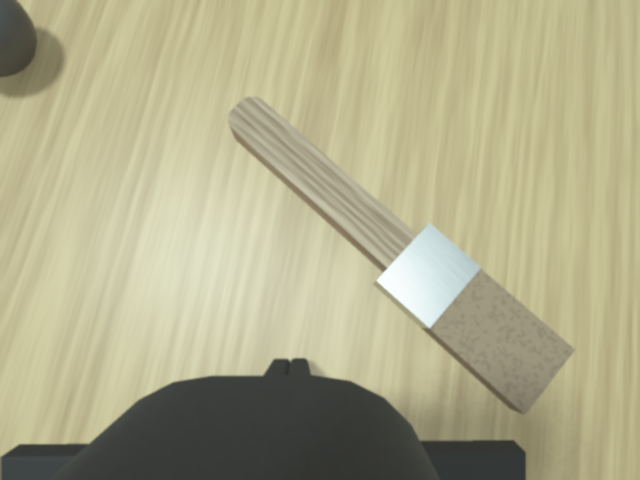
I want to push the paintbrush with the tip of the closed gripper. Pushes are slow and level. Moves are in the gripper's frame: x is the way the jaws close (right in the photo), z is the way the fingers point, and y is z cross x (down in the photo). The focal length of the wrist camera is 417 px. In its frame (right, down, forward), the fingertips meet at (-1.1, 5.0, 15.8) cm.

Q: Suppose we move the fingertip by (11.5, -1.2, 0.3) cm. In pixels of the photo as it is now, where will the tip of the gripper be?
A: (587, 335)

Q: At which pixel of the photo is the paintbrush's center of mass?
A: (397, 251)

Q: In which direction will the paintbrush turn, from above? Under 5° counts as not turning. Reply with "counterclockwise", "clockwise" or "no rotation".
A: counterclockwise

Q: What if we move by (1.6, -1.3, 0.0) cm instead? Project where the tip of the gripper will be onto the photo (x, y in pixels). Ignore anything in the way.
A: (333, 337)
